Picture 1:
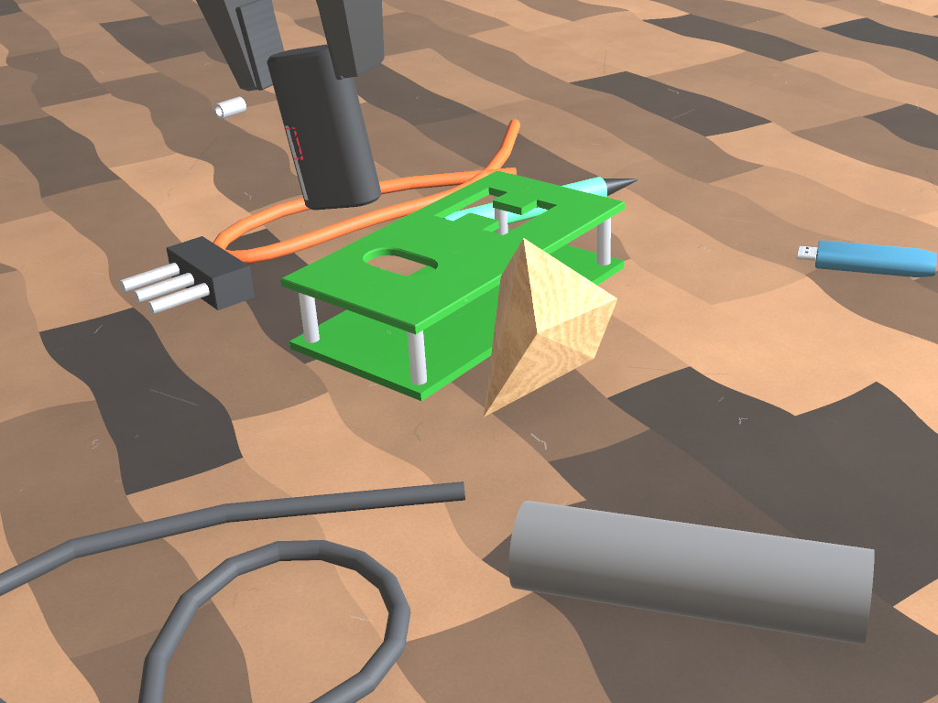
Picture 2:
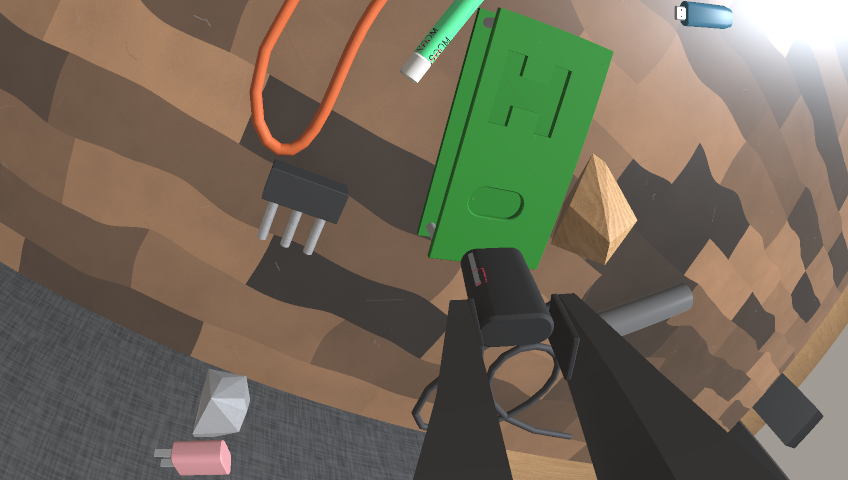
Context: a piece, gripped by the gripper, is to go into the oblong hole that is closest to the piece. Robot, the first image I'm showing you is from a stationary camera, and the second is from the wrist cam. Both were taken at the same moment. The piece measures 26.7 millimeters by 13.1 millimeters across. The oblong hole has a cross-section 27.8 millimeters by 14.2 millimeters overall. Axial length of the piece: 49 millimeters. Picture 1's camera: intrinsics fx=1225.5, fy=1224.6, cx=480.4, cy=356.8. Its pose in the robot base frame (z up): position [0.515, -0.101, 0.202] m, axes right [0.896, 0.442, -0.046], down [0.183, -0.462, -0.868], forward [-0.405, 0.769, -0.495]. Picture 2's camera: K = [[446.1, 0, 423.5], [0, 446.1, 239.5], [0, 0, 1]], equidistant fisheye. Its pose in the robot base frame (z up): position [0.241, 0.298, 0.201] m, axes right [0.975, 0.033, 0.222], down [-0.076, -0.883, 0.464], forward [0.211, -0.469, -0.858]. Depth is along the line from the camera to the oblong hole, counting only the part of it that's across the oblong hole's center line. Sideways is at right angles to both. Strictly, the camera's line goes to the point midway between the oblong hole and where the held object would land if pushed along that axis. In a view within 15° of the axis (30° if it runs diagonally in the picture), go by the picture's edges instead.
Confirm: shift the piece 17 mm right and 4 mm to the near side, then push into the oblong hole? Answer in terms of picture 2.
Not yet. Tilt the piece's rear end 7° right and 9° to the far side, pivoting on its tip. Twist it 16° clockwise, as seen from its rear end. Then make that move, and slide it straight in.
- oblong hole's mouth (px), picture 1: (400, 261)
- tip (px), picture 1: (344, 202)
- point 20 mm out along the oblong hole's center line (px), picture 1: (395, 206)
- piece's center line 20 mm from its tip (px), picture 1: (328, 142)
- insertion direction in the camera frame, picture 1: [0.05, 0.87, 0.50]
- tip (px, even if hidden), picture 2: (491, 260)
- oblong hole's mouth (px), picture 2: (496, 204)
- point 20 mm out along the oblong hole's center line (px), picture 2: (513, 223)
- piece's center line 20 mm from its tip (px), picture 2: (500, 285)
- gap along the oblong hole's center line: 25 mm
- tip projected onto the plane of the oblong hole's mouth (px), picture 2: (473, 233)
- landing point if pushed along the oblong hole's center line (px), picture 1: (351, 273)
